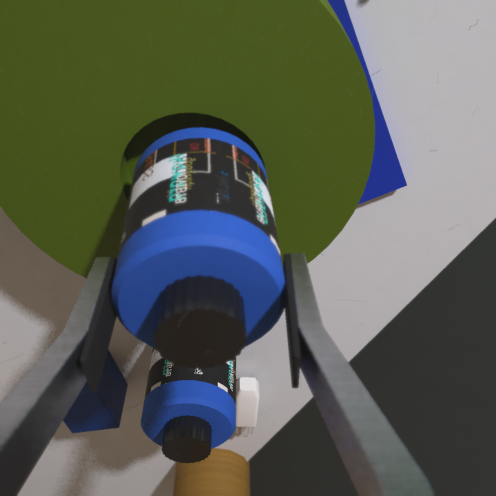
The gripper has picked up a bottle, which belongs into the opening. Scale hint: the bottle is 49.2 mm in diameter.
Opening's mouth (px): [193, 181]
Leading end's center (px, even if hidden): [200, 185]
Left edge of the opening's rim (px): [120, 171]
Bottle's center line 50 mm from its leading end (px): [200, 279]
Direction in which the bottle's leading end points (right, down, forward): [-0.07, -0.65, 0.76]
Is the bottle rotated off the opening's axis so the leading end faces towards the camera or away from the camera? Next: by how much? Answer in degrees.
Towards, 1.1 degrees
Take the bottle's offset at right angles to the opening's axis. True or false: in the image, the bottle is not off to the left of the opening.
True
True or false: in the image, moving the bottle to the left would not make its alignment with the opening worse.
True
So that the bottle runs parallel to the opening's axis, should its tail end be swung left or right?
Left
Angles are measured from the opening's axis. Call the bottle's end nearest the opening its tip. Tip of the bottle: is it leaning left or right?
Left.
